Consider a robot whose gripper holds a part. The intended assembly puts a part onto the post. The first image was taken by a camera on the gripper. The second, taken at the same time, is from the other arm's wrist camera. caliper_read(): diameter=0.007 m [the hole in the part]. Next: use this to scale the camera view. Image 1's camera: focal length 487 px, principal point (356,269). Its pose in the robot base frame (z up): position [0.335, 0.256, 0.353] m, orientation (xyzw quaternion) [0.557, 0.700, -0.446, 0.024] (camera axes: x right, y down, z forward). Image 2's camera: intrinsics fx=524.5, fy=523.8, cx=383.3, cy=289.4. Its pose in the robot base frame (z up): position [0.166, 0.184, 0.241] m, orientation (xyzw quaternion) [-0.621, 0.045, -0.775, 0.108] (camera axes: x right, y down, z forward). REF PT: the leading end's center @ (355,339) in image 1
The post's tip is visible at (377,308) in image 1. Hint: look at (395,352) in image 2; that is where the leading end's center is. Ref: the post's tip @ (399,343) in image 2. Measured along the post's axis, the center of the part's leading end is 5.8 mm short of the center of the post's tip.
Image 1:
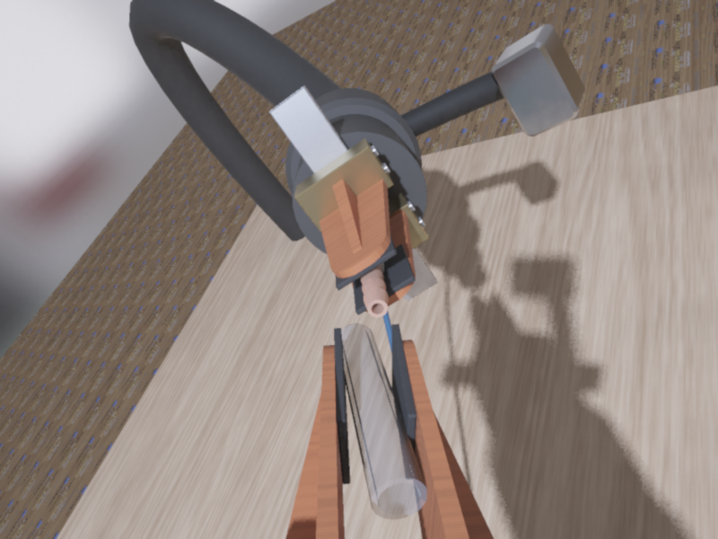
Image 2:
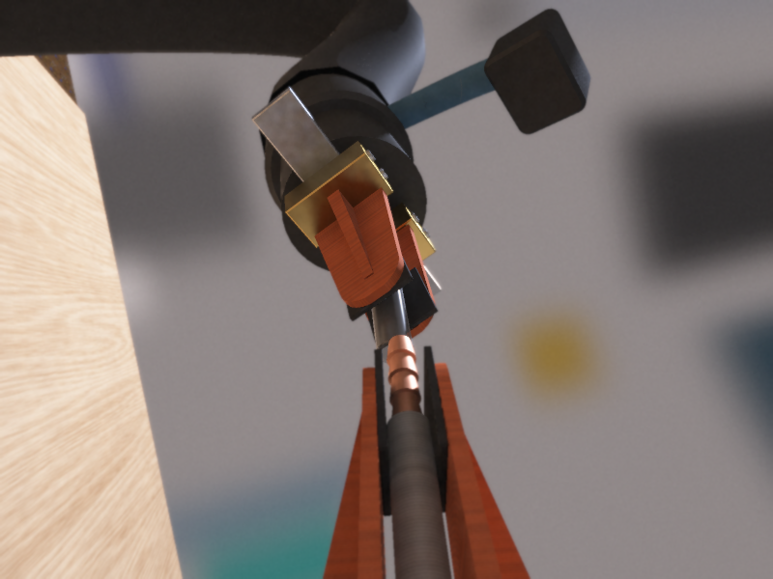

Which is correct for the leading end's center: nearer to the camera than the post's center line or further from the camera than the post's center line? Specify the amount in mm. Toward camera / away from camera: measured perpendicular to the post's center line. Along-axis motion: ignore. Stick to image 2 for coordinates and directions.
Further, 7.8 mm
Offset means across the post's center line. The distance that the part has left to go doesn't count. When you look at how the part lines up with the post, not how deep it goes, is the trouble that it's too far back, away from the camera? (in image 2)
Yes
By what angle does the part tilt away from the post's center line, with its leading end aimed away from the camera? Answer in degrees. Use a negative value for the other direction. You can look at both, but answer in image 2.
5
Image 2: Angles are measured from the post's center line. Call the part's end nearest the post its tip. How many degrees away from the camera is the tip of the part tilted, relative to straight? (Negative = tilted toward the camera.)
5°
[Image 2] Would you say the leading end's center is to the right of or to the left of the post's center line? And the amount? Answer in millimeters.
Left, 1.2 mm
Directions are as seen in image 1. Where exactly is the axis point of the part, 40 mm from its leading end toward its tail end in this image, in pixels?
(389,463)
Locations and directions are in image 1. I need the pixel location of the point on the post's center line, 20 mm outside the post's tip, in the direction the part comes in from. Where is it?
(385,354)
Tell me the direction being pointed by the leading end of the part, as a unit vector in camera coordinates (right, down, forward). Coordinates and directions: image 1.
[-0.15, -0.41, 0.90]
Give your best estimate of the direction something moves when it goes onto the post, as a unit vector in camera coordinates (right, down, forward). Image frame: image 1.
[-0.05, -0.43, 0.90]
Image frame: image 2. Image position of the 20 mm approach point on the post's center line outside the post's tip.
(394,293)
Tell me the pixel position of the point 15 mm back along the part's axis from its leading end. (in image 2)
(389,311)
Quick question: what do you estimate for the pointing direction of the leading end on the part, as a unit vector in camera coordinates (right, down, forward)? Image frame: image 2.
[0.10, 0.64, -0.76]
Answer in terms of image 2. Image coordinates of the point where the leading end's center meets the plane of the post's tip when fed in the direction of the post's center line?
(396,368)
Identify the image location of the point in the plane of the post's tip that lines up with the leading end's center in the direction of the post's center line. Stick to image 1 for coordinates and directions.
(354,326)
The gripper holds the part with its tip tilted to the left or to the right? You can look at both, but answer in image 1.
The tip is tilted to the left.
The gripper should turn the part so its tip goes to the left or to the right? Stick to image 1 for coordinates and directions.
So the tip goes to the right.
